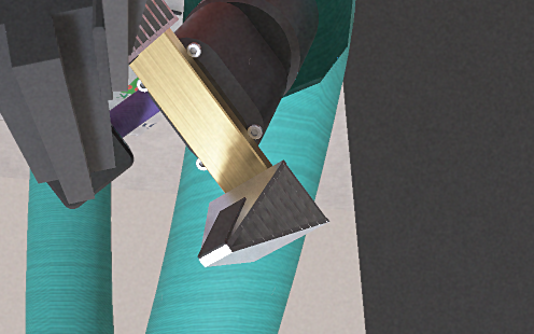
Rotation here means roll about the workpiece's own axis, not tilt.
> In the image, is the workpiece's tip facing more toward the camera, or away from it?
away

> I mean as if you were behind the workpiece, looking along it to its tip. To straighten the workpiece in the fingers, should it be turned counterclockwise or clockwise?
clockwise
